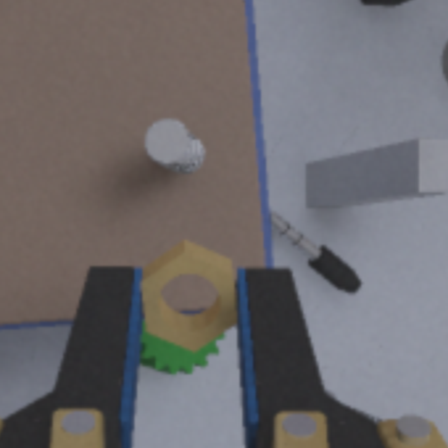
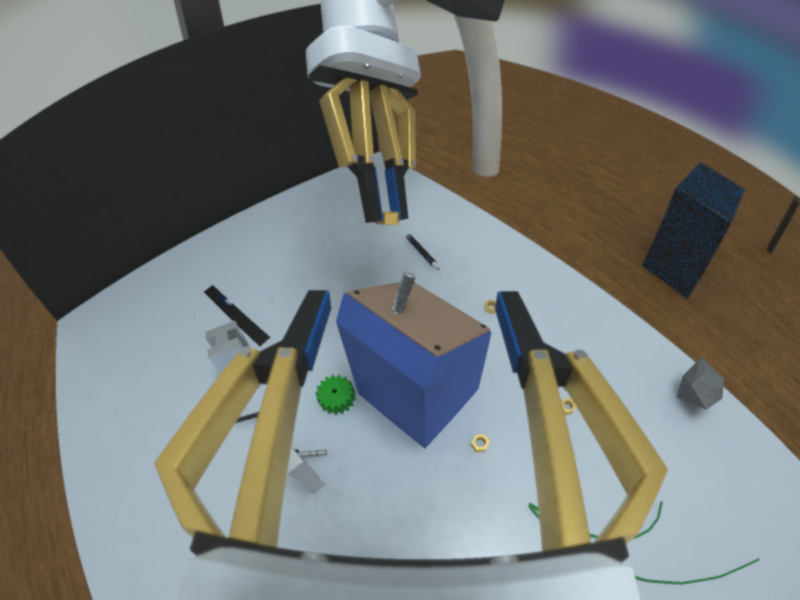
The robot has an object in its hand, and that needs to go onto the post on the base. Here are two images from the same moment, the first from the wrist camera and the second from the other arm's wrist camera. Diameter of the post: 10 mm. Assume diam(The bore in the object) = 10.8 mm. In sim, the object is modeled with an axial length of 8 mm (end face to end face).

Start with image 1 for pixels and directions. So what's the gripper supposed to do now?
Tilt the object's tail end 6° left and 16° up in the image, pivoting on its leading end. Move the object 8.0 mm left and 29.4 mm up in the image. Then guide it straight on.
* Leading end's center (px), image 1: (189, 287)
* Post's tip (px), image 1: (166, 141)
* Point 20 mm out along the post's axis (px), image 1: (152, 130)
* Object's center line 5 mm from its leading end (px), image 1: (189, 296)
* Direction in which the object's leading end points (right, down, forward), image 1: [0.04, -0.33, 0.94]
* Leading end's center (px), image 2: (387, 223)
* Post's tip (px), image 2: (410, 273)
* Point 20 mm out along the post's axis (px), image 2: (418, 249)
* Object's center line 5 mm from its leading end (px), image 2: (387, 217)
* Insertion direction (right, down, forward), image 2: [-0.30, 0.87, 0.39]
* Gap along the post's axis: 27.6 mm
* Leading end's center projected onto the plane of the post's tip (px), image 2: (376, 257)
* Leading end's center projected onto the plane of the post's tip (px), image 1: (204, 279)
